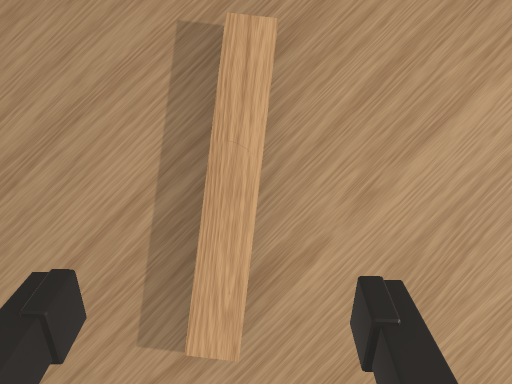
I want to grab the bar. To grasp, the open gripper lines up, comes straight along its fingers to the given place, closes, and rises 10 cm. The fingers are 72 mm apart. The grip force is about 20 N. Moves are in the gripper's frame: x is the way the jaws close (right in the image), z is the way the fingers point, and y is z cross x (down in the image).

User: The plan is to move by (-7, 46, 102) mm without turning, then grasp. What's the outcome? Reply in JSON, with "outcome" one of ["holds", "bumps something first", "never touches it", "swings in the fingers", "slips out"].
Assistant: {"outcome": "holds"}
